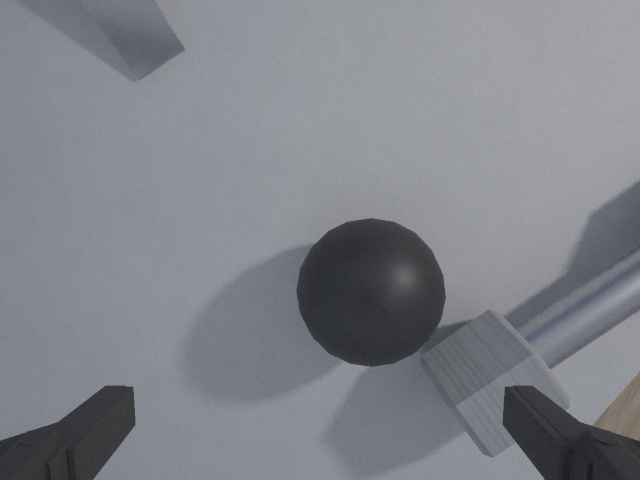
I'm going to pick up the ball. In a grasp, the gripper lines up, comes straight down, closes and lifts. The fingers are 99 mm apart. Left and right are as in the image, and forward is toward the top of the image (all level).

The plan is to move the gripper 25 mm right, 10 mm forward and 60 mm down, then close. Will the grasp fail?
Yes.
